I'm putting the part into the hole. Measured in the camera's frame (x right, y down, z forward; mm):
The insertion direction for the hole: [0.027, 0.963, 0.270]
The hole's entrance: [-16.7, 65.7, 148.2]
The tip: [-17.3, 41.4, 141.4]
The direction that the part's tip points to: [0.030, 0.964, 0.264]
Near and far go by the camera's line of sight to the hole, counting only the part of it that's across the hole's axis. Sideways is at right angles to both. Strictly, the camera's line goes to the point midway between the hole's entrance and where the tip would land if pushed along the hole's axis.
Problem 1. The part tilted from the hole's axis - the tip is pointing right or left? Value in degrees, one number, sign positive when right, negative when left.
0.1

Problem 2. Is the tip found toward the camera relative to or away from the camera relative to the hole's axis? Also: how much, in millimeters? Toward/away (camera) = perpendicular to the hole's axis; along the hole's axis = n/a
0.0 mm

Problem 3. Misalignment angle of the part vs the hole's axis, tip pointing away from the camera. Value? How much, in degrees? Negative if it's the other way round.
-0.4
